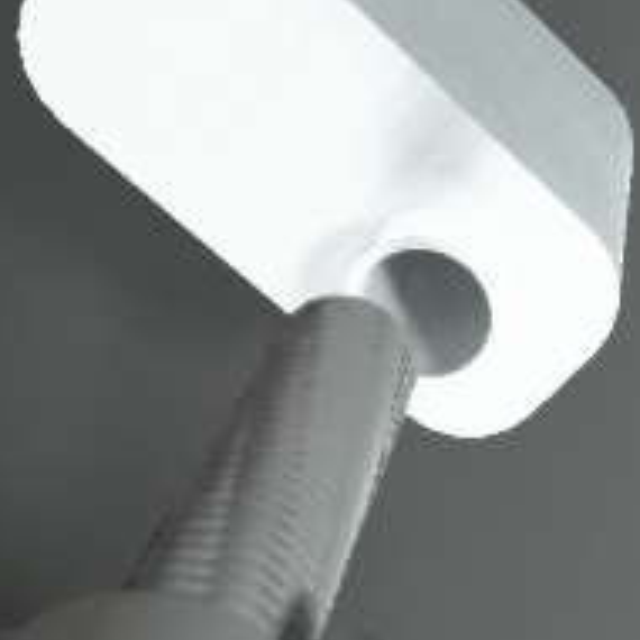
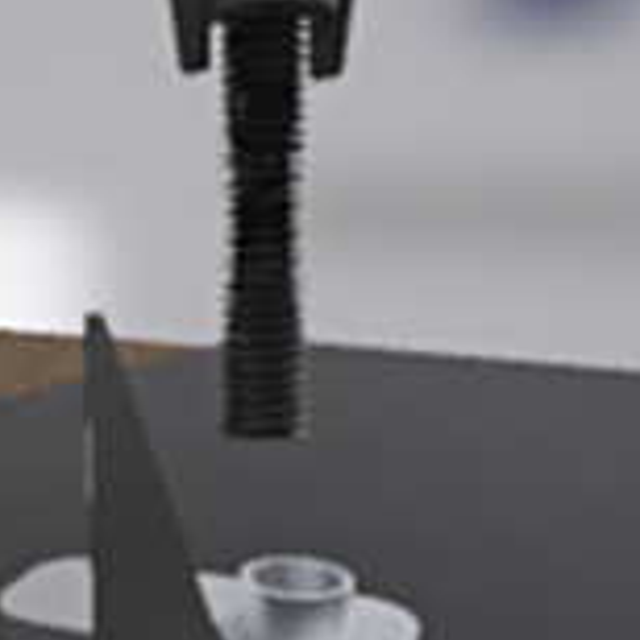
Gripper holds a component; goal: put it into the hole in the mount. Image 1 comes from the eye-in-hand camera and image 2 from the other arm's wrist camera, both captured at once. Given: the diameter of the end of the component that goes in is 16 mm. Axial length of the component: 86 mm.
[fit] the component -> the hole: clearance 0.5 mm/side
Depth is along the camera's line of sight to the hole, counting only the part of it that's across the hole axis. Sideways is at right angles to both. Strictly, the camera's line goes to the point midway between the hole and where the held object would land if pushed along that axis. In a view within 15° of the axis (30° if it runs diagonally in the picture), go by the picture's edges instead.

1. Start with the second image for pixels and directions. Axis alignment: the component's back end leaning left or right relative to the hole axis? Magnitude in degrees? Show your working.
Leading end at [263, 436]
50 mm back along its center line: [262, 158]
If it were straight, that would be at [268, 158]
The difference has a component of 6.2 px left
At about 5.77 px/mm, that's 6.2 / 5.77 = 1.1 mm
Its back end leans asin(1.1 / 50) = 1° that way, so its leading end points right
=> Left, 1 degree
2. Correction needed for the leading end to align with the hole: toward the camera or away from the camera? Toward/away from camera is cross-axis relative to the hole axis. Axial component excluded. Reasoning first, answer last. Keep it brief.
The second image: leading end at [263, 436], hole at [296, 577]
The first image: leading end at [346, 360], hole at [423, 314]
Let g be the gap along the axis, d the offset away from the second image's camera, and s the offset to the right in the second image
s ≈ -6.5 mm
In the second image it looks 24.5 mm out along the axis: 0.94 g + 0.35 d + 0.01 s = 24.5
In the first image it looks 7.7 mm out along the axis: 0.39 g - 0.9 d + 0.17 s = 7.7
Solving: g = 25.6 mm, d = 1.3 mm
=> Toward
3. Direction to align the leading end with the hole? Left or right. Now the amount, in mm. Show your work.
Leading end at [263, 436], hole at [296, 577]
Gap along the axis ≈ 25.7 mm
Pushed straight in, it lands at [260, 572]
Its miss has a component of 36.5 px left
Scale that way ≈ 5.58 px/mm
Offset = 36.5 / 5.58 = 6.5 mm
=> Right, 6.5 mm
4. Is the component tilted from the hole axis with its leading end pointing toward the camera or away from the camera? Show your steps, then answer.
If it were straight, the component would be seen about 77° from end-on
It's seen about 79° from end-on
Its back end leans 79 - 77 = 2° away from the camera, so its leading end points toward the camera
=> Toward
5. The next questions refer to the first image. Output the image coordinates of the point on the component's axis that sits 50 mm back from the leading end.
[242, 575]
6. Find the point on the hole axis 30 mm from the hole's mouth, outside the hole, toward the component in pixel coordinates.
[387, 417]
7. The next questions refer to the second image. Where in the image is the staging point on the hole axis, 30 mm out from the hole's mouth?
[300, 416]
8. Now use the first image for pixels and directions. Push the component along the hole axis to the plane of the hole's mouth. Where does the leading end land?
[381, 277]
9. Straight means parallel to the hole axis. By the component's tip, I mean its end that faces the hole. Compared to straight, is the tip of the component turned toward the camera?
No
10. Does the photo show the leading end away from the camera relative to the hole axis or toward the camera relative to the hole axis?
Toward
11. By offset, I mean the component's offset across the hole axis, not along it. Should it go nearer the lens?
No
